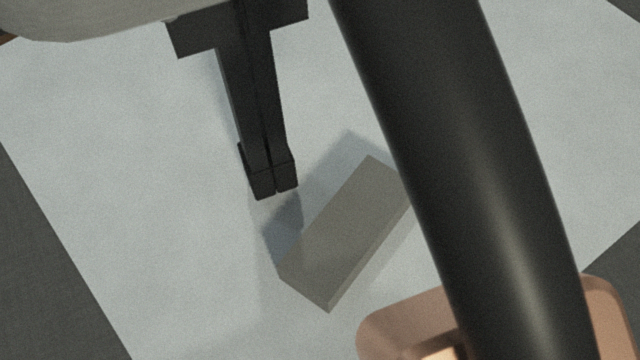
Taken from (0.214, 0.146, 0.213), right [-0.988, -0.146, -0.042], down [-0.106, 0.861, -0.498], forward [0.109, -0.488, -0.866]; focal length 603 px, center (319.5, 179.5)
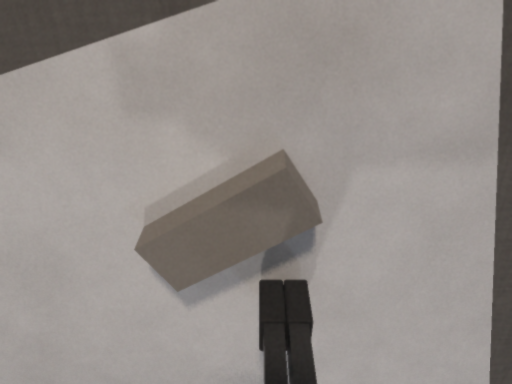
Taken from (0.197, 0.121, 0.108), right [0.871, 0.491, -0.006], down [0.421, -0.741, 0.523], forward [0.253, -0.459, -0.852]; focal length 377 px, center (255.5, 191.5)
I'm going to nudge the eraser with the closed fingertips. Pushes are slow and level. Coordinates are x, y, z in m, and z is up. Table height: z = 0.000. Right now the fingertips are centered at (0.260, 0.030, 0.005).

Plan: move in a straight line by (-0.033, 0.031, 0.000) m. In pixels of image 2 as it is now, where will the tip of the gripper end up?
(246, 201)

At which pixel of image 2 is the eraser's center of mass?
(227, 224)

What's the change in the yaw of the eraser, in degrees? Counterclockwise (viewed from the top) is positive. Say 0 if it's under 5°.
39

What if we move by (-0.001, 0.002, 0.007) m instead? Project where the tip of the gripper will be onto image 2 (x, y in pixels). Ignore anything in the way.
(283, 305)

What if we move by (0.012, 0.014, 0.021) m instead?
(339, 331)
